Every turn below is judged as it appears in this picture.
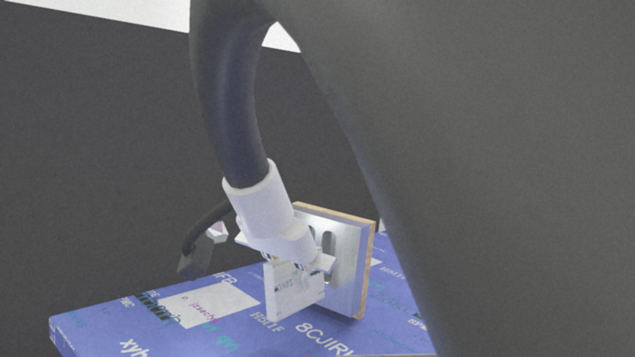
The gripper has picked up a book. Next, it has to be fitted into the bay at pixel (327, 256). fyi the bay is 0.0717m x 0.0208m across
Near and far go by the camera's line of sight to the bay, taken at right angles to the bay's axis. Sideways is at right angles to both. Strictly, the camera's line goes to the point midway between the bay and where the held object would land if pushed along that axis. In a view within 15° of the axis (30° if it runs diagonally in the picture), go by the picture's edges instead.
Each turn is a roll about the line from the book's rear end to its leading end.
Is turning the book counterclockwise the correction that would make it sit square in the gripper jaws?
no
